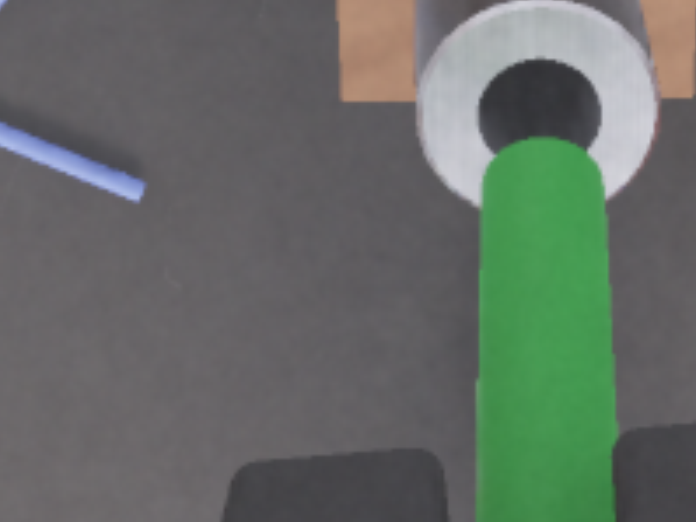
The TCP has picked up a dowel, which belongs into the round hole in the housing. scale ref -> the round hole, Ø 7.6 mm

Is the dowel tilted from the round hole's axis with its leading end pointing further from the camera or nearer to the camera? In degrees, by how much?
10 deg nearer
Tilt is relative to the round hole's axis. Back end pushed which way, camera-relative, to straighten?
Toward the camera.
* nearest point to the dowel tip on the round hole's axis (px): [546, 180]
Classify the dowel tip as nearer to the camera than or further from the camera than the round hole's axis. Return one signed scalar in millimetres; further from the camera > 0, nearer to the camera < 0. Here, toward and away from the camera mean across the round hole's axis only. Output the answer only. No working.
-0.1
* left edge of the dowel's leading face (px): [497, 181]
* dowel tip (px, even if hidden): [542, 178]
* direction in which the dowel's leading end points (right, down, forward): [-0.05, -0.65, 0.76]
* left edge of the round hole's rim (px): [477, 122]
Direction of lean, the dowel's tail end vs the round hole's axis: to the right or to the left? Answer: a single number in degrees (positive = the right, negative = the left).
-3
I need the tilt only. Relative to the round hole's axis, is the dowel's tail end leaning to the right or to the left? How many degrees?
3 deg left
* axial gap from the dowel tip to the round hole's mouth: 8.5 mm
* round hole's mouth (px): [539, 115]
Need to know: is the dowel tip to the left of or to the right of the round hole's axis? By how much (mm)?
0.2 mm left
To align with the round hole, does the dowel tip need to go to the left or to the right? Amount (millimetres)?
0.2 mm right
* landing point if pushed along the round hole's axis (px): [535, 114]
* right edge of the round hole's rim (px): [601, 109]
